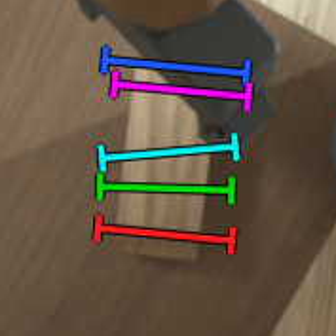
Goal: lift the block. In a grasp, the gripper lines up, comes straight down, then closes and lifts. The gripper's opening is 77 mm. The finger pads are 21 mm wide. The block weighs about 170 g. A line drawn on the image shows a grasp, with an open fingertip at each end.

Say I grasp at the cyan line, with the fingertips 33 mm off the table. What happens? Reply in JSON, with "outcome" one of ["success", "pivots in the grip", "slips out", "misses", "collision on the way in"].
{"outcome": "success"}
